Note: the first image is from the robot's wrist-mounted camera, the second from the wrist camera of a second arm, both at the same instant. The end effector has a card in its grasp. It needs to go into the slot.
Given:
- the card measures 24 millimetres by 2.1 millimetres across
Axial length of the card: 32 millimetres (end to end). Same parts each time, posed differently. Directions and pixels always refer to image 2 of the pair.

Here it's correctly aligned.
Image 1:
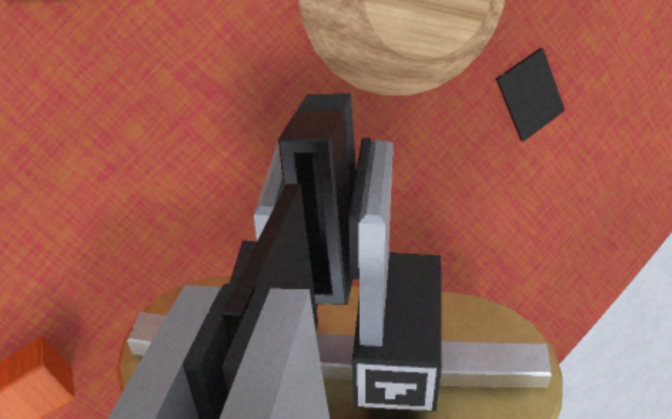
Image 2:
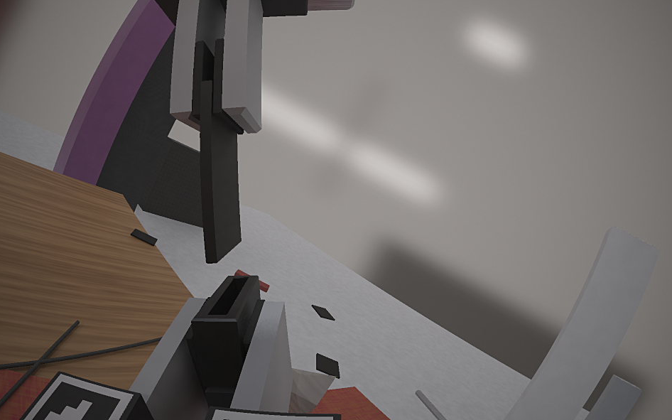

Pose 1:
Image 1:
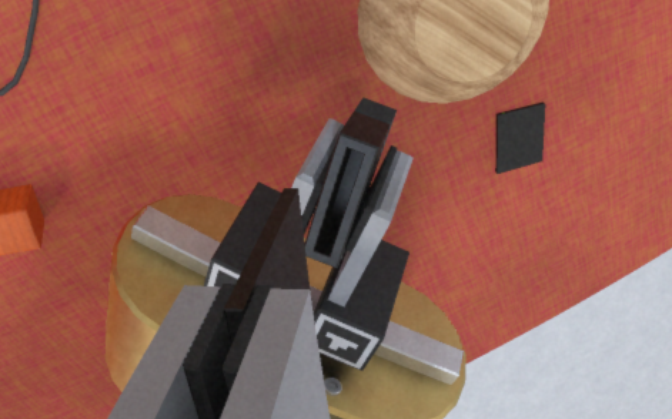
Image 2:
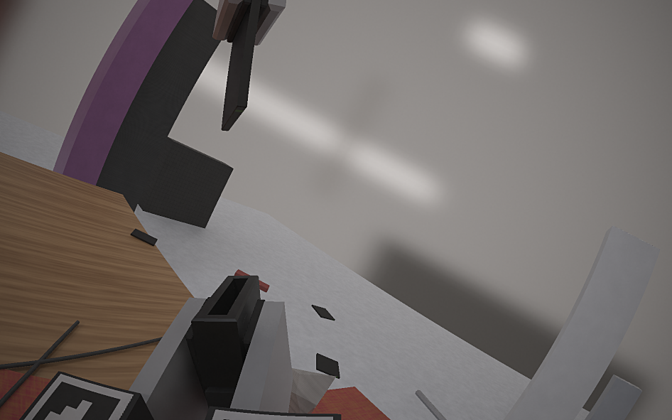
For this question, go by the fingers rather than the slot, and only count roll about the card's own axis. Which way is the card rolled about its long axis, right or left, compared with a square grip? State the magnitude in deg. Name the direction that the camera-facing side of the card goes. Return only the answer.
0°

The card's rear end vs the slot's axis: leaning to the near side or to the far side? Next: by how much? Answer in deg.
3° to the far side
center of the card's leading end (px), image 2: (232, 120)
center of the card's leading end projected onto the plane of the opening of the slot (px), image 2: (239, 280)
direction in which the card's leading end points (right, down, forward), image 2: [-0.04, 1.00, -0.02]
